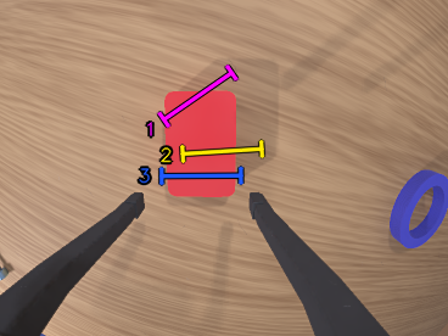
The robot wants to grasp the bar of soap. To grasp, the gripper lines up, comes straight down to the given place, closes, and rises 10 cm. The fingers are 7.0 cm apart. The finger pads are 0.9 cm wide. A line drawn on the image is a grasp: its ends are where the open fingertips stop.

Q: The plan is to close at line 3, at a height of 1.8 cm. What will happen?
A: It's held firmly, and lifts cleanly.
